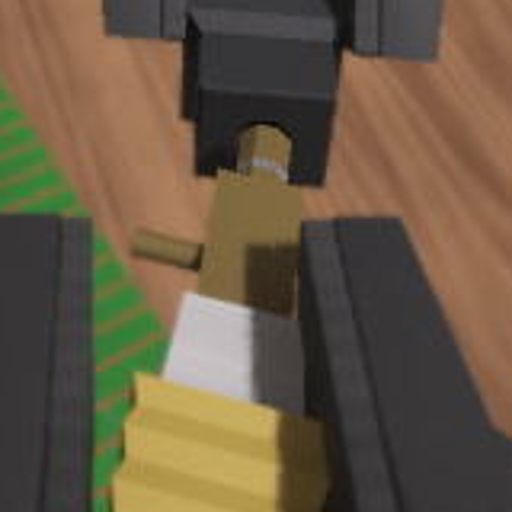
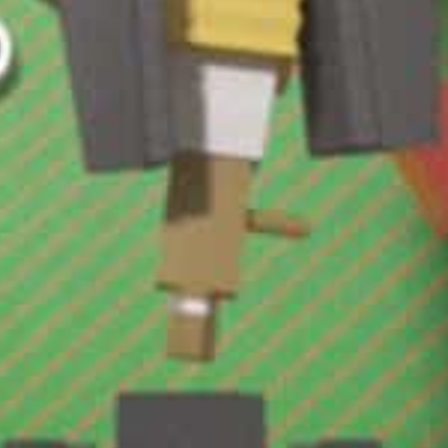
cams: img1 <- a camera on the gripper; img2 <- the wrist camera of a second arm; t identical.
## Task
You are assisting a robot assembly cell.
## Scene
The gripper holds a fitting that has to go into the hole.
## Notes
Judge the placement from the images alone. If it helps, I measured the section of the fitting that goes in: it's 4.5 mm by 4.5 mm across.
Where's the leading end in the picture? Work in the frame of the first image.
[265, 142]
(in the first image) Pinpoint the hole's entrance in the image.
[263, 140]
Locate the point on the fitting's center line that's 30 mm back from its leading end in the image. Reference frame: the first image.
[218, 493]
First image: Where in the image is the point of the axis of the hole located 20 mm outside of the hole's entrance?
[271, 349]
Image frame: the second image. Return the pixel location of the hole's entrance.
[186, 394]
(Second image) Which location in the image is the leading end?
[188, 358]
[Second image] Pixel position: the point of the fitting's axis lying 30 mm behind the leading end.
[223, 43]
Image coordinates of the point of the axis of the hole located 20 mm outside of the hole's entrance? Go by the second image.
[181, 174]
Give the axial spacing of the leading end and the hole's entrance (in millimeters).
3 mm
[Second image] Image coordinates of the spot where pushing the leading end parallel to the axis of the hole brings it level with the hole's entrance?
[189, 393]
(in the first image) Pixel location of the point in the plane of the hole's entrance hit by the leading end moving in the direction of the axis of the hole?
[264, 116]
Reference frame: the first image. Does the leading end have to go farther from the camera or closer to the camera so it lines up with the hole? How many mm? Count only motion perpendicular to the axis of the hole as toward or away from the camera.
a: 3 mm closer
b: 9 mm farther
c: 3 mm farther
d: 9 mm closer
c
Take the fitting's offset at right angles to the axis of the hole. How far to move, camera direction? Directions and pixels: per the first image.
3 mm away from the camera.
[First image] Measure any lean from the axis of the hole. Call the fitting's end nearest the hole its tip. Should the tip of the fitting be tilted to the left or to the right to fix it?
The tip should be tilted to the left.
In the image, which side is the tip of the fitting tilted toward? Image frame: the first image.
Right
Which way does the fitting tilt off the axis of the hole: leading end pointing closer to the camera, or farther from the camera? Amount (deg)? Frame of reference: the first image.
farther, 1°
